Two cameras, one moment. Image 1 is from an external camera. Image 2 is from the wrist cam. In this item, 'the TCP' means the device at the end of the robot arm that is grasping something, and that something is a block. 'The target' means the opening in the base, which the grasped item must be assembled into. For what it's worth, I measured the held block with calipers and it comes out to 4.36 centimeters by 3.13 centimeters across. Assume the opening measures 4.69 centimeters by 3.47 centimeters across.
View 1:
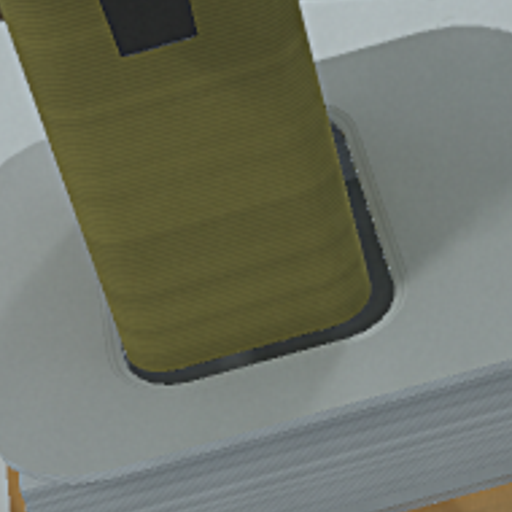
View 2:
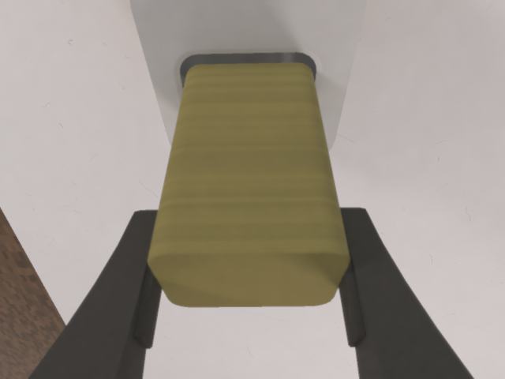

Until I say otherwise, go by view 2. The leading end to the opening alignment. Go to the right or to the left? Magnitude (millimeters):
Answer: 0 mm
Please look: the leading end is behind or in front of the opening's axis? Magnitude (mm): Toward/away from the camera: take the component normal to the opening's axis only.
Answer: behind, 1 mm
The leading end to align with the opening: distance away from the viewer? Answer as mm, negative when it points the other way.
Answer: -1
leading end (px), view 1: [229, 240]
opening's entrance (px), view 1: [238, 236]
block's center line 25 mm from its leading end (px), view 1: [182, 88]
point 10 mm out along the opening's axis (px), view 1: [220, 177]
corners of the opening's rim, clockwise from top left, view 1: [93, 166], [332, 99], [405, 317], [128, 393]
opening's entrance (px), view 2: [248, 98]
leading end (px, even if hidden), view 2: [250, 101]
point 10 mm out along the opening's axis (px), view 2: [248, 116]
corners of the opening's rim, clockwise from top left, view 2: [175, 55], [319, 53], [308, 133], [192, 135]
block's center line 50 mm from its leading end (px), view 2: [249, 214]
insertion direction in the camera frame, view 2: [0.00, -0.78, 0.63]
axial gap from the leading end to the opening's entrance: 0 mm
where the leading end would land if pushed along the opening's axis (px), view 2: [250, 101]
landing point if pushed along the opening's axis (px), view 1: [229, 241]
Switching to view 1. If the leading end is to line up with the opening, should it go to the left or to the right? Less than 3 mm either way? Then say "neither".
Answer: neither
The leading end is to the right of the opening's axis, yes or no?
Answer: no
